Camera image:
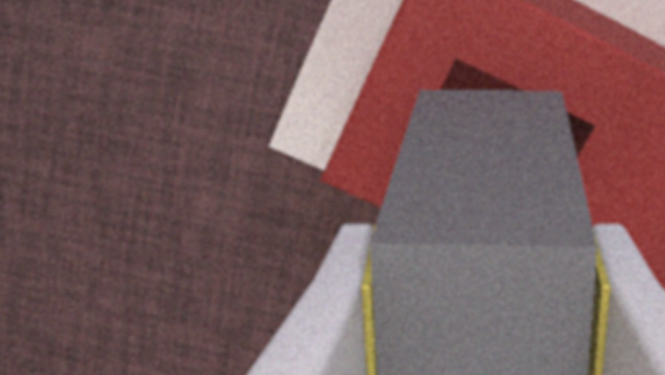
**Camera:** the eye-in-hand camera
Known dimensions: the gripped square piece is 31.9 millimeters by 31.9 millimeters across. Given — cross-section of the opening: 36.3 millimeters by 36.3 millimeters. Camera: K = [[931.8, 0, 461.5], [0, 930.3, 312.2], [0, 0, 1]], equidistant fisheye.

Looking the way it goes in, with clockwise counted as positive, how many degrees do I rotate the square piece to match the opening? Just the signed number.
+26

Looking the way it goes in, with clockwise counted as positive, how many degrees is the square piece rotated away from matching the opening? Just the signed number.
-26

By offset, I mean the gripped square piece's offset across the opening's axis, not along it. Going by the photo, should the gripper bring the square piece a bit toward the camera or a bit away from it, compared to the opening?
A bit away from the camera, 2 mm.

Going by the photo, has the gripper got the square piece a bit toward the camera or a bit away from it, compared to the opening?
A bit toward the camera, 2 mm.

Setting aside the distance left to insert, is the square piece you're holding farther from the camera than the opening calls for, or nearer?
Nearer
